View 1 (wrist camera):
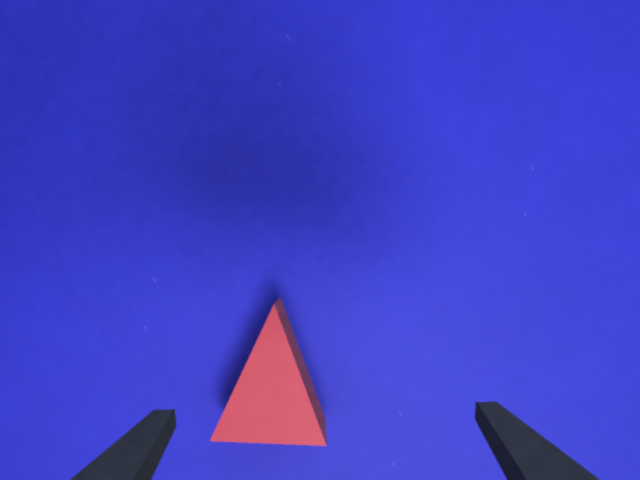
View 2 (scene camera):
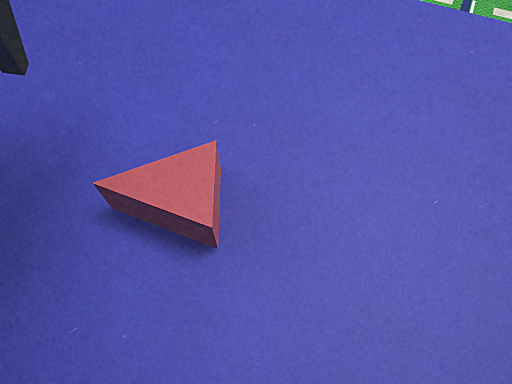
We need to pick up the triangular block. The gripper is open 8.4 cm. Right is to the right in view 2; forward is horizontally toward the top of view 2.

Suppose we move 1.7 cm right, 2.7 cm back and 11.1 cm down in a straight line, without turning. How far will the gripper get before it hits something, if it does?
All the way
